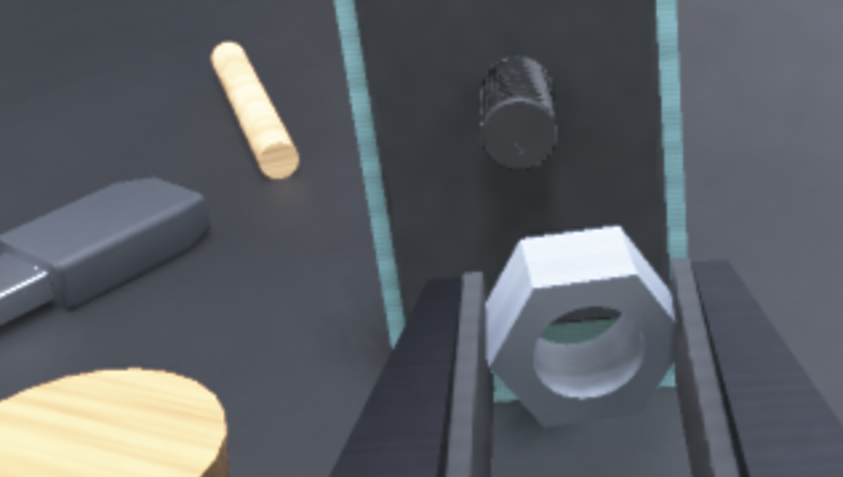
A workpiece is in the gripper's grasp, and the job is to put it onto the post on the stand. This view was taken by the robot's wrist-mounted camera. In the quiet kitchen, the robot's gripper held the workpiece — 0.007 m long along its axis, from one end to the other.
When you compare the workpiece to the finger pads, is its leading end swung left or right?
left
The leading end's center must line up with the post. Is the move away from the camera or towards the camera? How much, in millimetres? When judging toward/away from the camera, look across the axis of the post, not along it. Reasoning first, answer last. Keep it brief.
Leading end at (573, 301), post at (519, 135)
Gap along the axis ≈ 34.9 mm
Pushed straight on, it lands at (554, 127)
Its miss has a component of 4.9 px towards the camera
Scale that way ≈ 9.38 px/mm
Offset = 4.9 / 9.38 = 0.5 mm
So: away, 0.5 mm
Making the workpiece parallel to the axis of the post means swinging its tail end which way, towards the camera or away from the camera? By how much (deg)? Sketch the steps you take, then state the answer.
If it were straight, the workpiece would be seen about 30° from end-on
It's seen about 36° from end-on
Its tail end leans 36 - 30 = 6° away from the camera, so its leading end points towards the camera
So: towards, 6°
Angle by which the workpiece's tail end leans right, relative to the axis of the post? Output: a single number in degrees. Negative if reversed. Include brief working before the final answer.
Leading end at (573, 301)
10 mm back along its center line: (597, 379)
If it were straight, that would be at (580, 370)
The difference has a component of 15.6 px right
At about 14.11 px/mm, that's 15.6 / 14.11 = 1.1 mm
Its tail end leans asin(1.1 / 10) = 6° that way, so its leading end points left
So: 6
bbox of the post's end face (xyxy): [480, 99, 557, 171]
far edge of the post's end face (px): (522, 170)
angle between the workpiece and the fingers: 10°
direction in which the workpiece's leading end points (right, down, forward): [-0.11, -0.56, 0.82]
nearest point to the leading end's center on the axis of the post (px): (528, 310)
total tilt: 8°
